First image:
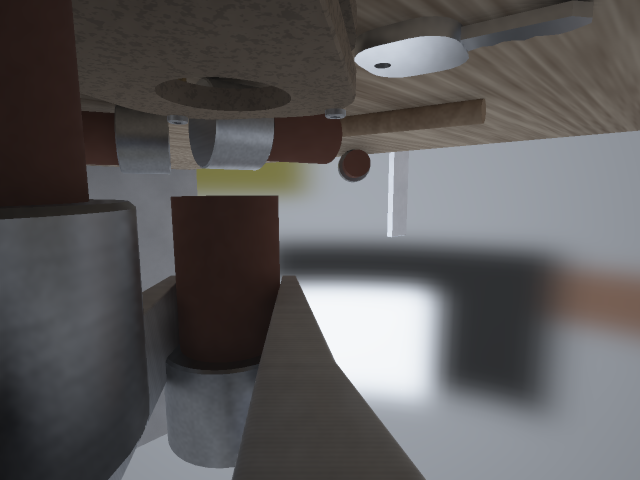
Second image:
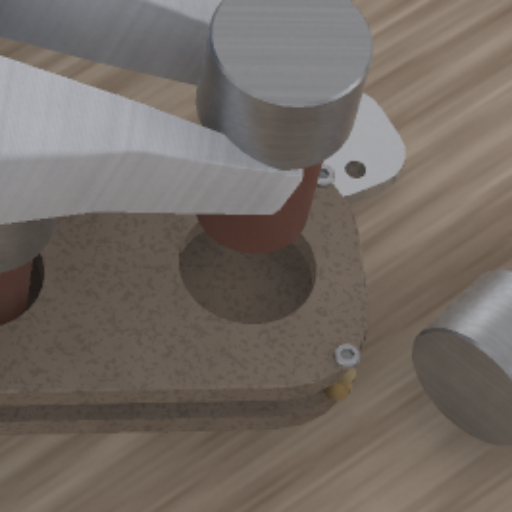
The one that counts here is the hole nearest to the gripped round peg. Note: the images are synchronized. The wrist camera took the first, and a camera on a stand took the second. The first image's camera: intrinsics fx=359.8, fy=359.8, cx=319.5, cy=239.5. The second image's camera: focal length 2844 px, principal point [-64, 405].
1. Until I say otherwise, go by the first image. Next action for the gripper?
Shift the gripped round peg 1.8 mm away from the camera. Then guide it straight in.
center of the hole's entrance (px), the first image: [226, 97]
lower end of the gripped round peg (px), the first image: [226, 196]
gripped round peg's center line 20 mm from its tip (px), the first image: [230, 297]
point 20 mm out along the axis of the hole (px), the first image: [229, 203]
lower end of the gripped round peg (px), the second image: [251, 206]
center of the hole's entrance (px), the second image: [247, 265]
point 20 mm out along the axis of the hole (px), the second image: [263, 202]
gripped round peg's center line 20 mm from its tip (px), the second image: [267, 138]
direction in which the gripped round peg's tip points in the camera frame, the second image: [-0.04, 0.51, 0.86]
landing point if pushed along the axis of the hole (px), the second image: [237, 264]
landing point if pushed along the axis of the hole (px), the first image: [222, 94]
